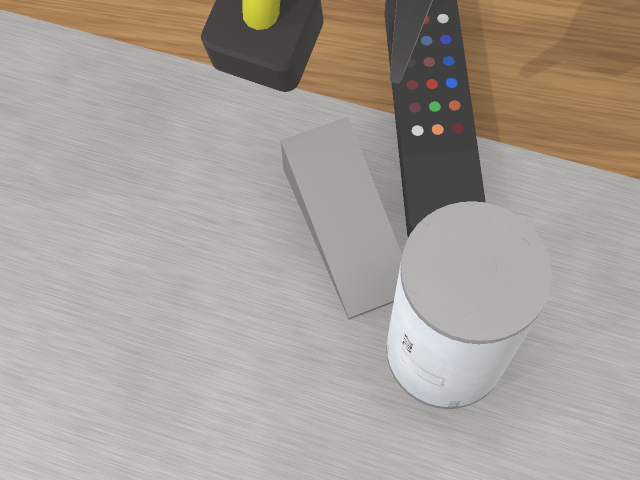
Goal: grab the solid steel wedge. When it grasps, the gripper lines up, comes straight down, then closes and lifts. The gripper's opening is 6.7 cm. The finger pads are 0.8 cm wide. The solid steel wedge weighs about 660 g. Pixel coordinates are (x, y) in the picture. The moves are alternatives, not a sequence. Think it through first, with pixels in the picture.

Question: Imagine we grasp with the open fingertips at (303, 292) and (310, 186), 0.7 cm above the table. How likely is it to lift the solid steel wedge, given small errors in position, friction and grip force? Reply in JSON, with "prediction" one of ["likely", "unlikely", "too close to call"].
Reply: Way in: a finger hits the solid steel wedge at (305, 160).
Answer: {"prediction": "unlikely"}

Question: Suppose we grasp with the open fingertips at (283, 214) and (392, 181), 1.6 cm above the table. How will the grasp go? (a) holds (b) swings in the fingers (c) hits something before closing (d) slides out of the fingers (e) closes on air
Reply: Way in: clear.
The fingers overlap it by 1.0 cm from their tips.
Width at the pads: 4.1 cm
Once gripped, the pads press on it head-on.
Weight: about 660 g
Center of mass: (338, 200), 0.1 cm horizontally from the middle of where it's gripped
The pads can hold that.
Answer: a

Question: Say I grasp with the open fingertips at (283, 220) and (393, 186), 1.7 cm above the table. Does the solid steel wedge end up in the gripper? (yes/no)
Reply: Way in: clear.
The fingers overlap it by 0.7 cm from their tips.
Width at the pads: 4.1 cm
Once gripped, the pads press on it head-on.
Weight: about 660 g
Center of mass: (338, 200), 0.5 cm horizontally from the middle of where it's gripped
The pads can hold that.
Answer: yes
